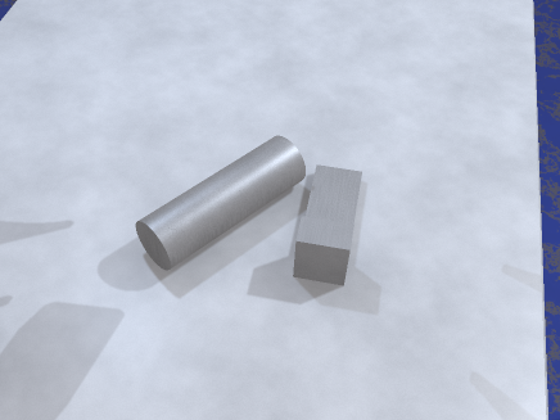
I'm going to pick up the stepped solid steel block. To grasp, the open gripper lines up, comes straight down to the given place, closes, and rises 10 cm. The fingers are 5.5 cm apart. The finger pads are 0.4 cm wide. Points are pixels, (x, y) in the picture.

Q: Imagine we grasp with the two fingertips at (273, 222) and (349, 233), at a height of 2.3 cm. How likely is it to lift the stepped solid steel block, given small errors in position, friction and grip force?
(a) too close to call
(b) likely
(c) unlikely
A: c
